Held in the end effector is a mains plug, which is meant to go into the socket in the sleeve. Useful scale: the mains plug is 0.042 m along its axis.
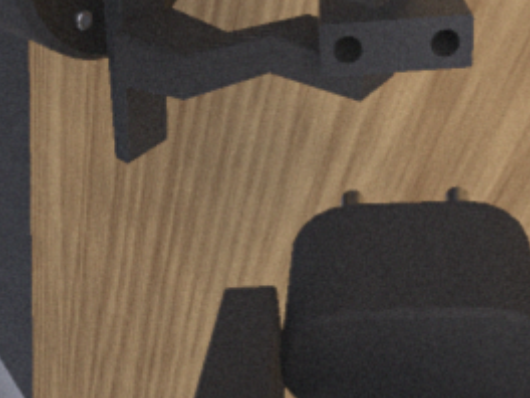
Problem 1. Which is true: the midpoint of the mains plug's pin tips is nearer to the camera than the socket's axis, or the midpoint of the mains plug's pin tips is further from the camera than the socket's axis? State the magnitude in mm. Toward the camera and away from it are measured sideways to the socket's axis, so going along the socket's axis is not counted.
20.2 mm further
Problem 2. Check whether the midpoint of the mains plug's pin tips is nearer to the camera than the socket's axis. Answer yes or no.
no
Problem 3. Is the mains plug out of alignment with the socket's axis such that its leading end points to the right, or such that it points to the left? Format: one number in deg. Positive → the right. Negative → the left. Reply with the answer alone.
4
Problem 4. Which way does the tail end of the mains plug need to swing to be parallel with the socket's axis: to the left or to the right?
right
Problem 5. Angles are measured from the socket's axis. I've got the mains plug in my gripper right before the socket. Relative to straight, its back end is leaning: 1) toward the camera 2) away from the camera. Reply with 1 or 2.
2
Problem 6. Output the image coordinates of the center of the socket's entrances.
[396, 46]
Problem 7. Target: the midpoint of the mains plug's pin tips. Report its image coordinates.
[404, 196]
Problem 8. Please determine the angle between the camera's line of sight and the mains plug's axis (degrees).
35
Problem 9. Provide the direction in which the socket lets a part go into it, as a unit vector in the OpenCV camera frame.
[0.00, -0.51, 0.86]
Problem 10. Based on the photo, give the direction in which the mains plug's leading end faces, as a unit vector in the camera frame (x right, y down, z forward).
[0.05, -0.56, 0.83]
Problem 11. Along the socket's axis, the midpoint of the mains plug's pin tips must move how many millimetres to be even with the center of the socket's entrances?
22.0 mm
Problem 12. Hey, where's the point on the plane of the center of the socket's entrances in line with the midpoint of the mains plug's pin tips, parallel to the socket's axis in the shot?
[393, 140]
